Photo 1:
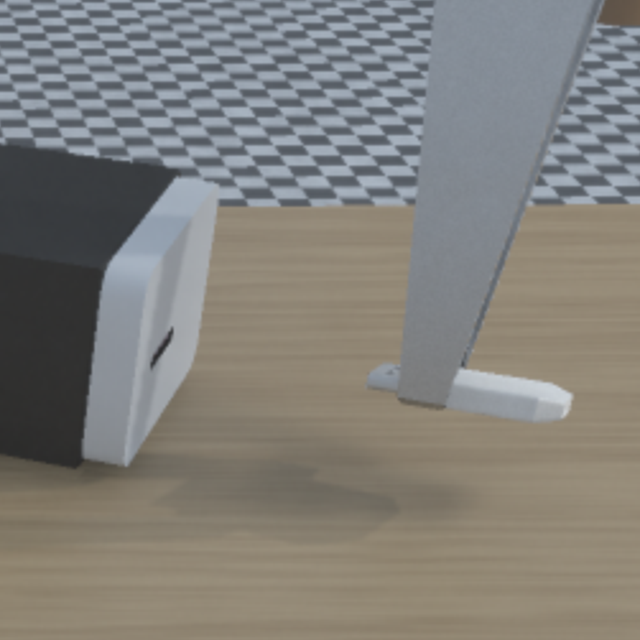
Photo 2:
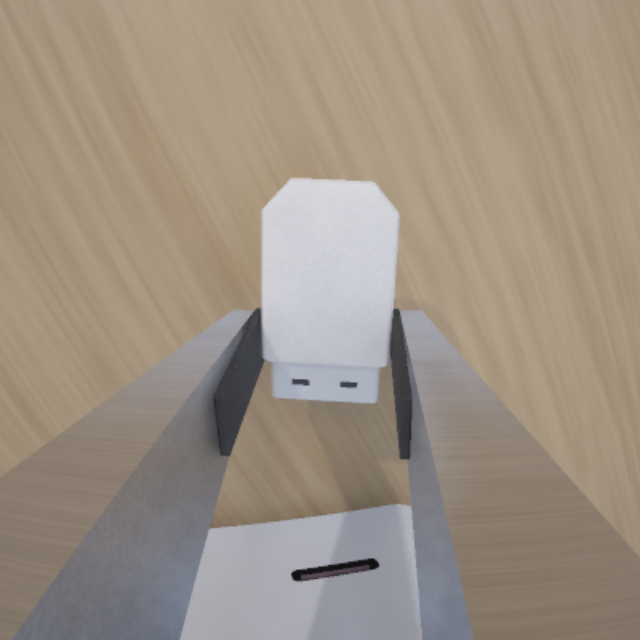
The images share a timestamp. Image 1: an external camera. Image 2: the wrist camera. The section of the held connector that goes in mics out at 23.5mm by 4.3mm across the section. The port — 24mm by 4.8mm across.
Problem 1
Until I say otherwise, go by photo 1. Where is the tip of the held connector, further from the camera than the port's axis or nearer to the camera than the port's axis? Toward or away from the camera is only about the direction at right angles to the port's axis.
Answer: further
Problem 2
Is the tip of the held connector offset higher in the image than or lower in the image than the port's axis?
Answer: higher
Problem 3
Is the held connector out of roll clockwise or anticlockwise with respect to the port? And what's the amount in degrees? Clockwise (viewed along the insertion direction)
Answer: clockwise, 15.0°
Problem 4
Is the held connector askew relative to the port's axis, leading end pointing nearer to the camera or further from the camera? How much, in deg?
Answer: further, 3.0°
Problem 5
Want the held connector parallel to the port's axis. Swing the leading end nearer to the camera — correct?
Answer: yes
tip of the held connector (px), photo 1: [375, 375]
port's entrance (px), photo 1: [162, 347]
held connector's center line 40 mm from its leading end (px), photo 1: [535, 402]
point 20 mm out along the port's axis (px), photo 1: [236, 360]
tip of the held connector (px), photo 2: [324, 396]
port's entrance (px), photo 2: [335, 570]
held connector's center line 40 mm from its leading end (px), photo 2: [330, 219]
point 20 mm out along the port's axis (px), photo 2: [333, 515]
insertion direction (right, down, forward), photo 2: [0.00, 0.97, 0.26]
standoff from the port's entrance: 0.0557 m
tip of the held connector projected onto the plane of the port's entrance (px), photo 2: [331, 575]
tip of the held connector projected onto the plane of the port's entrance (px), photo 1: [164, 340]
